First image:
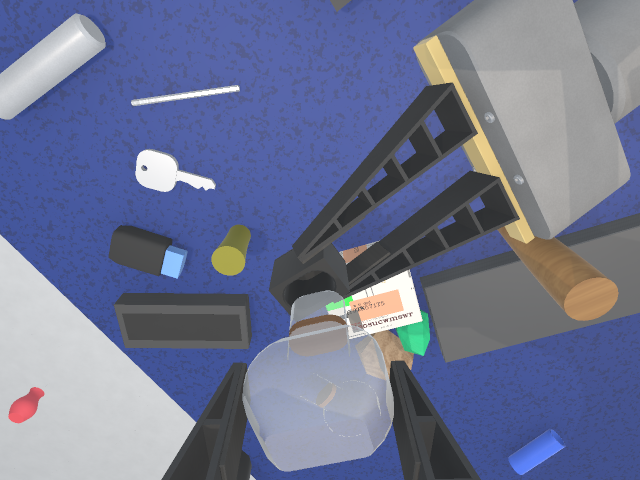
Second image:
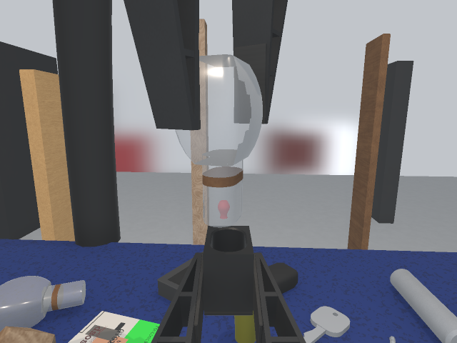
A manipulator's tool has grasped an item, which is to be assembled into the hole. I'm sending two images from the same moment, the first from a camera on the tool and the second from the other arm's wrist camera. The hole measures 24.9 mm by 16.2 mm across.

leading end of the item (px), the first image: (318,306)
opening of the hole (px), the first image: (309,291)
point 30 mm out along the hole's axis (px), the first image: (308,333)
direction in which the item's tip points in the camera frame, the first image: [-0.01, -0.43, 0.90]
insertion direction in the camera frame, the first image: [-0.01, -0.43, 0.90]
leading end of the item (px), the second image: (223,217)
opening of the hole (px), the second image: (228,238)
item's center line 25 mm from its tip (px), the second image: (223,164)
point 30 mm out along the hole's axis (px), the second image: (228,177)
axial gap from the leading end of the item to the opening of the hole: 11.8 mm
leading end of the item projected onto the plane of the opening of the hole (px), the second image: (223,241)
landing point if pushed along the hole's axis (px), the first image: (318,291)
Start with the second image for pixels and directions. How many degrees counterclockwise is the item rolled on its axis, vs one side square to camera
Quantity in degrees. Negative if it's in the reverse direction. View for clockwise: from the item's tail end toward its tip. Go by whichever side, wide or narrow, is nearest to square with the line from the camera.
-20
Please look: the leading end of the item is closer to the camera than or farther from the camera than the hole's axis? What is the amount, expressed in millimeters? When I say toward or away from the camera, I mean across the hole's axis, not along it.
3.3 mm closer
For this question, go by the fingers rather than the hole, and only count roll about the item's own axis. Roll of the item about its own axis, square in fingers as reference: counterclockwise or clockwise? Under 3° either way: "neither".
counterclockwise
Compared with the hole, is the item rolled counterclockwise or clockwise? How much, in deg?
19° clockwise
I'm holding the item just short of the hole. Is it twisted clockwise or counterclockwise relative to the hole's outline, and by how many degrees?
Clockwise, 19 degrees.
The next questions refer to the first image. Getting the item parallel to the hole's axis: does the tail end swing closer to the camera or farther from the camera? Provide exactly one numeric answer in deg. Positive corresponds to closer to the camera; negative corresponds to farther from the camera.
0
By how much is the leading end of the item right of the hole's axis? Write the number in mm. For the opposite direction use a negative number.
+4.1
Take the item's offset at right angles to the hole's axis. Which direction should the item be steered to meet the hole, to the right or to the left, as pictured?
It should be steered to the left.
